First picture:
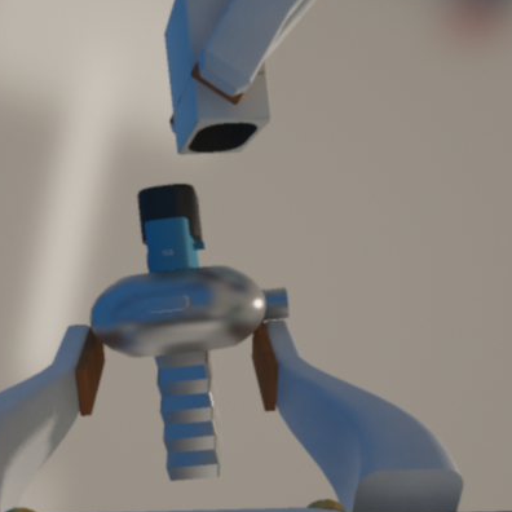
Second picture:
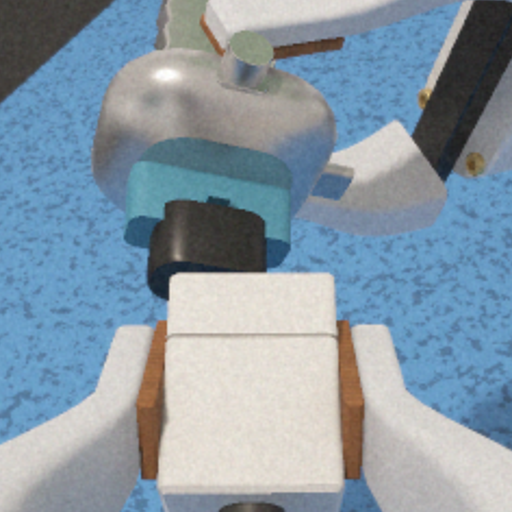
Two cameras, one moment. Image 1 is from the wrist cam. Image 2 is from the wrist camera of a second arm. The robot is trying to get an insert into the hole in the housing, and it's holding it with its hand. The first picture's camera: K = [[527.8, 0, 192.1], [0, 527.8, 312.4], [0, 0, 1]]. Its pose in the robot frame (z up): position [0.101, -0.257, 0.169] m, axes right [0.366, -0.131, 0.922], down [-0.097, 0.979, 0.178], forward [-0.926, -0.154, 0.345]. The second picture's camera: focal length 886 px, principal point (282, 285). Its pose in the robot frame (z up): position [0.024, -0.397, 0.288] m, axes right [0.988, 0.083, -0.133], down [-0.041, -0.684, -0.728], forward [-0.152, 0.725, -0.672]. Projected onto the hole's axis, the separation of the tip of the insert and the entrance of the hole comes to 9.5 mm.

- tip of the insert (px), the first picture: (168, 194)
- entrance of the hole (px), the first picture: (221, 138)
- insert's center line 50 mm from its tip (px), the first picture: (192, 416)
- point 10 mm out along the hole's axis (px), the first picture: (226, 185)
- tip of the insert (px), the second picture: (206, 286)
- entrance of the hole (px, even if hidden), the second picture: (253, 302)
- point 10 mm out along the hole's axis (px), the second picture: (253, 240)
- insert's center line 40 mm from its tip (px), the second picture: (213, 89)
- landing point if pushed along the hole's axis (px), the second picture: (204, 342)
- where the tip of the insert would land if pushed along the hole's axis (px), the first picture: (163, 151)
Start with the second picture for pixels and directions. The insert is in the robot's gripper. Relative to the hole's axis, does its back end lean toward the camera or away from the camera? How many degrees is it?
0°
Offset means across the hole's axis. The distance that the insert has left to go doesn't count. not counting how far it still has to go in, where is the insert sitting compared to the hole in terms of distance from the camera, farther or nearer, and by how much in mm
farther, 11.8 mm
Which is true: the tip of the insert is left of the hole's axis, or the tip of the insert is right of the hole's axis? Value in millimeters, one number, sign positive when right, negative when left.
-6.7
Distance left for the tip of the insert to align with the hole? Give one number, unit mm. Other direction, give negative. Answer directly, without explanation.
-6.7
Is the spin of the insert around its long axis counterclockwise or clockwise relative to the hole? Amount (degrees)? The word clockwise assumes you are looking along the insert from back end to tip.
counterclockwise, 18°
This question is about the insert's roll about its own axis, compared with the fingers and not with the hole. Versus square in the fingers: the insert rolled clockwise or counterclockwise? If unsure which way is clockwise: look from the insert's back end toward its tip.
counterclockwise
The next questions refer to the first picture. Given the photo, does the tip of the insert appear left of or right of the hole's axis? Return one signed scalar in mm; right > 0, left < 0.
-12.9
